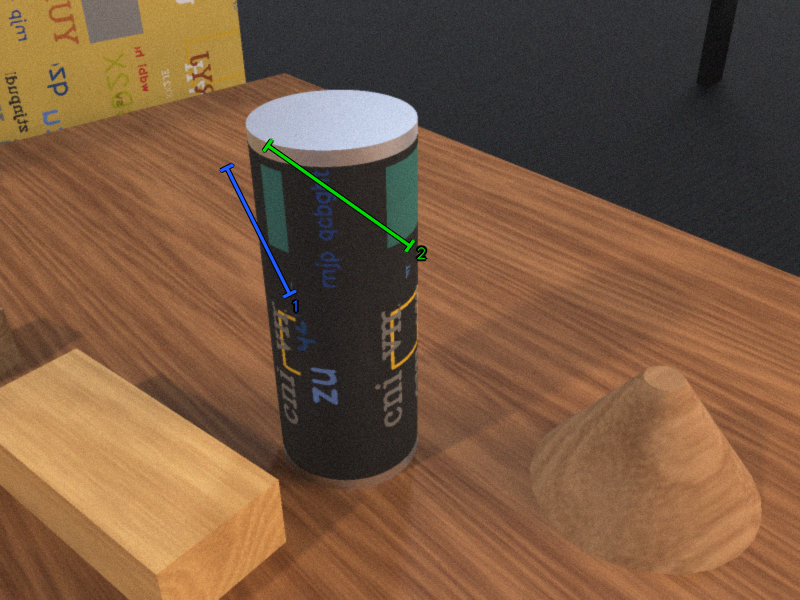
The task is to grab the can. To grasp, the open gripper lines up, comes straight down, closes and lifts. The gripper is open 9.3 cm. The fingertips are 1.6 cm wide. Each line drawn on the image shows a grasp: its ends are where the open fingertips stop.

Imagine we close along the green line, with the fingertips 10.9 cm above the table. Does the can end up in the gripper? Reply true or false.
true
